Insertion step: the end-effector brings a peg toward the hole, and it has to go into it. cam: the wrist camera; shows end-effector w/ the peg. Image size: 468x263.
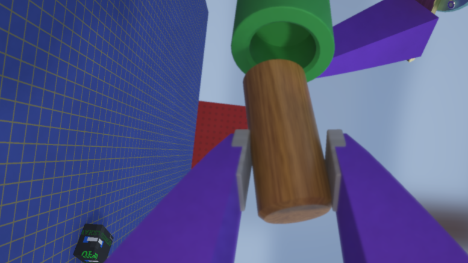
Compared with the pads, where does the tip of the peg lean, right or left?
Left
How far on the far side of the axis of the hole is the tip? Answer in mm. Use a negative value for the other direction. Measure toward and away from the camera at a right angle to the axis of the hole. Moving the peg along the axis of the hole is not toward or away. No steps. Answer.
7
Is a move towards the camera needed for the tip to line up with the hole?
Yes
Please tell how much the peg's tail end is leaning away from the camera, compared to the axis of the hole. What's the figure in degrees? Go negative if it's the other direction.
5
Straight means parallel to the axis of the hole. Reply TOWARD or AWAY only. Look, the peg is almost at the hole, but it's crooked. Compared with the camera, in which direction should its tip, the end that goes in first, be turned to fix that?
AWAY
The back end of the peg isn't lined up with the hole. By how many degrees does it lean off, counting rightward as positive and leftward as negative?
+9°
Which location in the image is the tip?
[273, 77]
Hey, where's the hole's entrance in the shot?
[282, 52]
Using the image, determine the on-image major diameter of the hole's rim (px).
67 px
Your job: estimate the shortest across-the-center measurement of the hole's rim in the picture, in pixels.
52 px
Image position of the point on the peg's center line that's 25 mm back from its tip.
[281, 125]
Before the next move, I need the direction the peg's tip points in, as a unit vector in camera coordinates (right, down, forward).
[-0.15, -0.88, 0.44]
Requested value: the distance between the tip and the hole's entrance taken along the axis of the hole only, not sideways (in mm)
8 mm
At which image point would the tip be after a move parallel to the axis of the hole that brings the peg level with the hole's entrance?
[274, 64]
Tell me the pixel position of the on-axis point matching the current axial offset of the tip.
[282, 65]
